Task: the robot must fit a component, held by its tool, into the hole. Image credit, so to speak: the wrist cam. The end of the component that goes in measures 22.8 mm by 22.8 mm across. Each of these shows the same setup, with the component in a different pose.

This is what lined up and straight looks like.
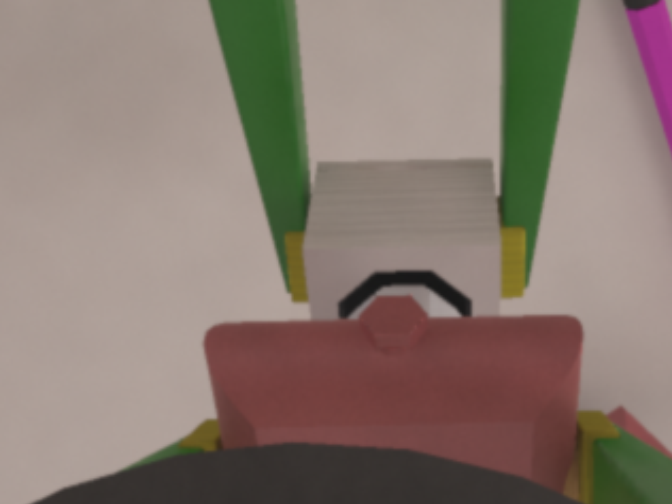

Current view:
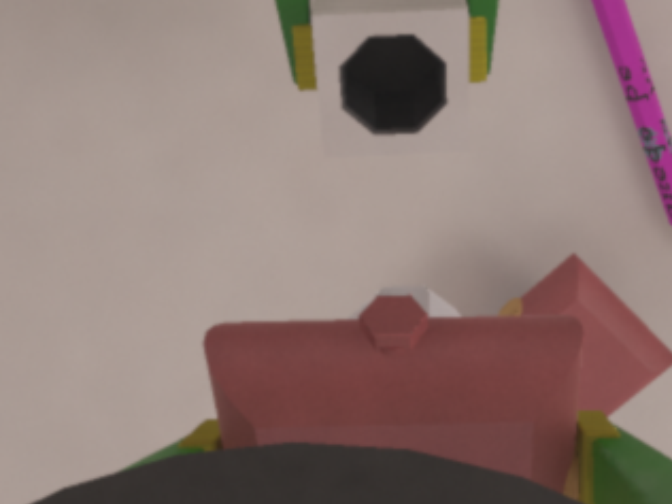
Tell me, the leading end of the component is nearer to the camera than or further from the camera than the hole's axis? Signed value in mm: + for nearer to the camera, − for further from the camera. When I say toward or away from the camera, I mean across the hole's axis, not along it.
-23

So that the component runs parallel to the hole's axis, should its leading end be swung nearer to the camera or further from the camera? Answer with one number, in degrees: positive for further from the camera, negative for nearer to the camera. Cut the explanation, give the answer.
6

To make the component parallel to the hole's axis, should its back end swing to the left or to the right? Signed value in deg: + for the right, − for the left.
4
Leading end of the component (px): (405, 323)
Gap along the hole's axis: 65 mm

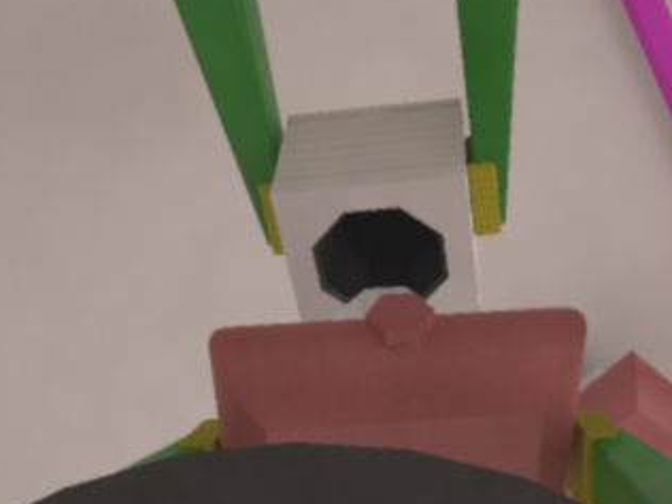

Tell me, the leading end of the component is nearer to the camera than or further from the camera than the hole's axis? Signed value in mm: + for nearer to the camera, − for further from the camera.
-9

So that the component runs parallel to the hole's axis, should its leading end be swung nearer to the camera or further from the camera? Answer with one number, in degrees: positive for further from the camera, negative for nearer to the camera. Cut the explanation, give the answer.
-1

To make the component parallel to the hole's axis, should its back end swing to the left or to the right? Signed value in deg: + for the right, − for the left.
-6
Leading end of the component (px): (385, 325)
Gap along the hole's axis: 8 mm

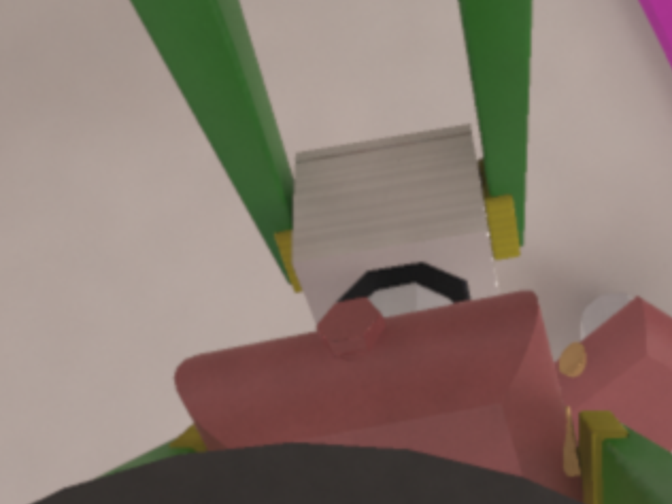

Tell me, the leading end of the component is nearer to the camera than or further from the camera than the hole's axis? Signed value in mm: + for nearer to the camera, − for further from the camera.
0

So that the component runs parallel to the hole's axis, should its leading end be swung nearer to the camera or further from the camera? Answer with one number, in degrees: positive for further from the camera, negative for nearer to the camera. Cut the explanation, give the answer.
-11

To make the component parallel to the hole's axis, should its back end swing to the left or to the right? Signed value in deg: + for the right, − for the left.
4
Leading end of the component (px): (407, 323)
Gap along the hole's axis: 4 mm

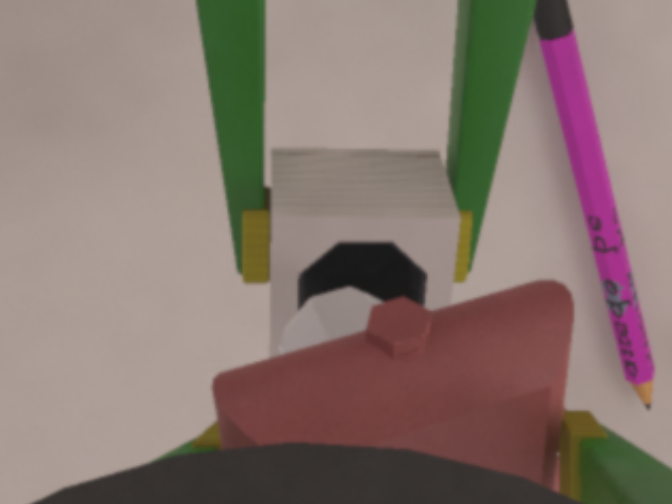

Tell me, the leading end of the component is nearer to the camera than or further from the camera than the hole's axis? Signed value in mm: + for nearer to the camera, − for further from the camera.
1

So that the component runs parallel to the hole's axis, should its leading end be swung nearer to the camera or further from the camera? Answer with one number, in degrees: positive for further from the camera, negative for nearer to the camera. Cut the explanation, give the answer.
8

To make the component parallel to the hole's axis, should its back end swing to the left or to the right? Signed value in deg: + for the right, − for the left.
-15
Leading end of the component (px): (333, 328)
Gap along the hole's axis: 11 mm
